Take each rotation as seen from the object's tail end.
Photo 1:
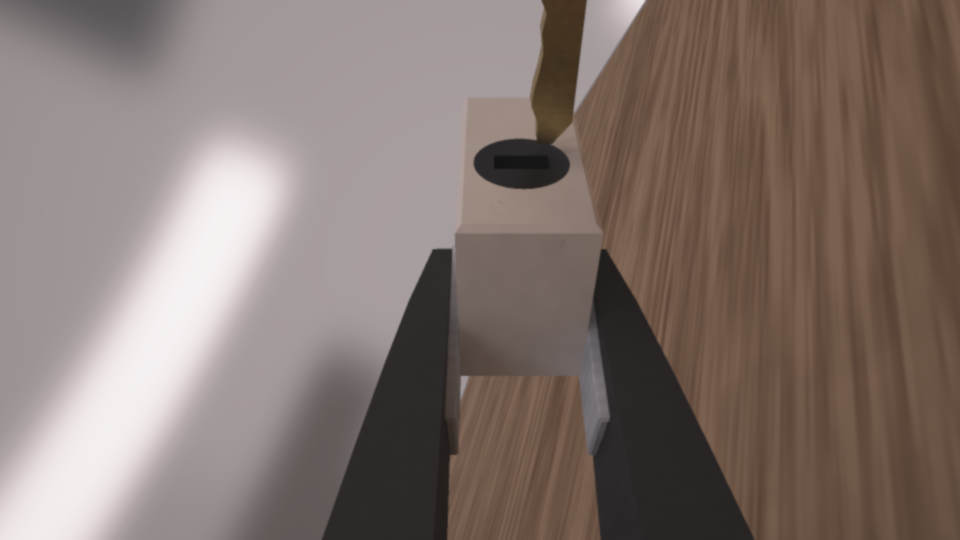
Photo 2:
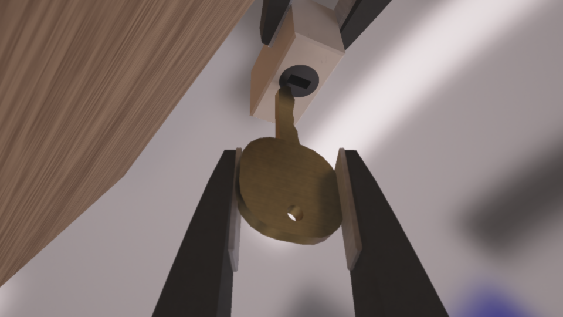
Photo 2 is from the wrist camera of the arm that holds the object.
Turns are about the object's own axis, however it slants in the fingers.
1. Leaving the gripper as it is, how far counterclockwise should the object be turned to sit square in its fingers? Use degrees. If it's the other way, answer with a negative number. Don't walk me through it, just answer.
+23
